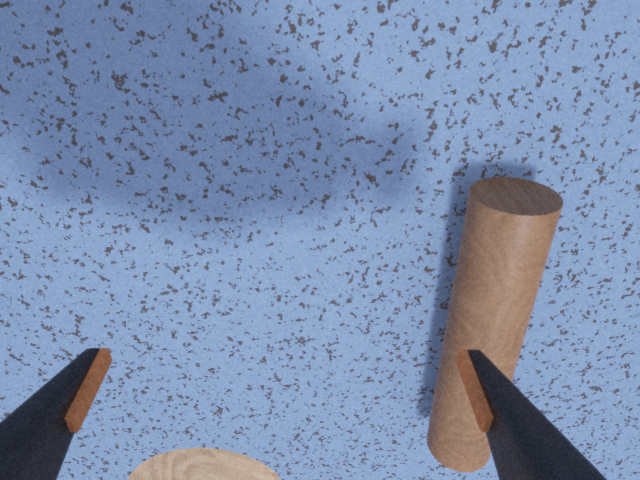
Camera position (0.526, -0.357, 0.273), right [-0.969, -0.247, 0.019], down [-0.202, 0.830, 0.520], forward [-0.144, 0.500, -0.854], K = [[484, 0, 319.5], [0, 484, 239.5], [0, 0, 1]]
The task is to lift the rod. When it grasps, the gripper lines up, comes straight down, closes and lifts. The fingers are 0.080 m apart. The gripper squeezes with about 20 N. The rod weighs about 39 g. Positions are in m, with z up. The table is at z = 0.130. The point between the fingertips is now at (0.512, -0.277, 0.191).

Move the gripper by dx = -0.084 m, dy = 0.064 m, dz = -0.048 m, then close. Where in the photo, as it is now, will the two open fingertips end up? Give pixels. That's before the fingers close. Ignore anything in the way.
(361, 416) and (556, 416)

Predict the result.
It's held firmly, and lifts cleanly.

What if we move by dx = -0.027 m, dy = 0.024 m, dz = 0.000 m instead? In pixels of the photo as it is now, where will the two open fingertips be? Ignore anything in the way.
(213, 436) and (513, 435)

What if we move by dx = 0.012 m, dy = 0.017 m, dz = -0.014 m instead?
(83, 353) and (378, 354)

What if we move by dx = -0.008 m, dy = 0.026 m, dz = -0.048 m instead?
(183, 310) and (413, 312)
